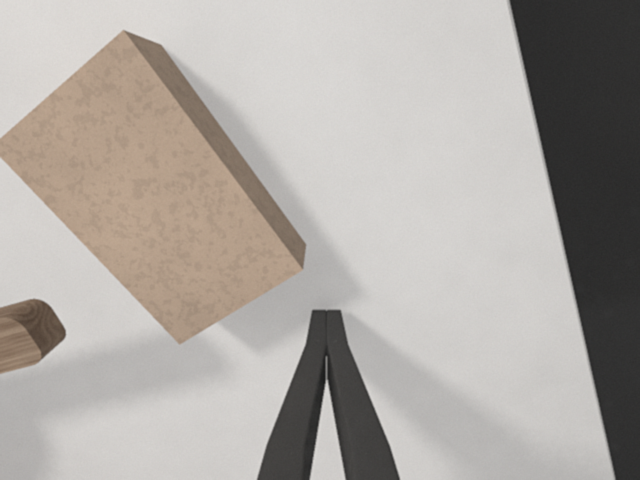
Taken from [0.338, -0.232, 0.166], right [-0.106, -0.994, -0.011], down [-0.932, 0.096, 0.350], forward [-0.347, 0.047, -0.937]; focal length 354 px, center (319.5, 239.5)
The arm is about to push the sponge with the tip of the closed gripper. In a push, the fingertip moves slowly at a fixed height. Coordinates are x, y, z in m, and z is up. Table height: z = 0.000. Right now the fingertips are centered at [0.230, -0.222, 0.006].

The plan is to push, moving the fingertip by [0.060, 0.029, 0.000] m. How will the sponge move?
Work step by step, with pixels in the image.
The push goes from [326, 326] to [253, 225].
In the image, it goes mostly up.
The center of mass is at [171, 202]. Projected to the push's height, it's at [179, 197].
The push's line passes right of the center of mass.
Pushing up, right of the center of mass, turns it counterclockwise.
Answer: It slides, and turns counterclockwise by about 10° (seen from above).

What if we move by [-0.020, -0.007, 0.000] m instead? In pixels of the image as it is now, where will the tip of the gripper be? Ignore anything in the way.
[343, 356]

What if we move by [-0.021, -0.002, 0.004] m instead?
[333, 362]
